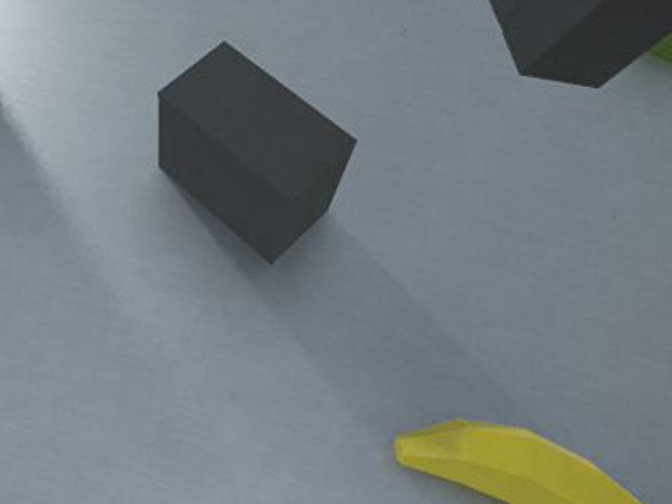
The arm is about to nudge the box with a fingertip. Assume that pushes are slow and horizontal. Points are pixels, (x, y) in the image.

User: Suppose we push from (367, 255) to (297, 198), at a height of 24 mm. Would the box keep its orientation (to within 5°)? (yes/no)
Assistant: yes
